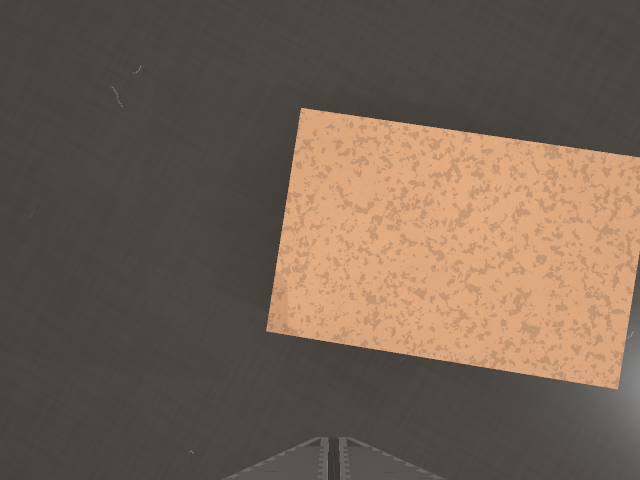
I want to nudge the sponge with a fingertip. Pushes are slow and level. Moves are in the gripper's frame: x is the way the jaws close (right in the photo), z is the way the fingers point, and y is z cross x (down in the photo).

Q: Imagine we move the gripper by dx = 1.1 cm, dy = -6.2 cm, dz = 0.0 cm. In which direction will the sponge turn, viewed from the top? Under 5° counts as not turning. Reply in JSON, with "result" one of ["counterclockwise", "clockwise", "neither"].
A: {"result": "clockwise"}
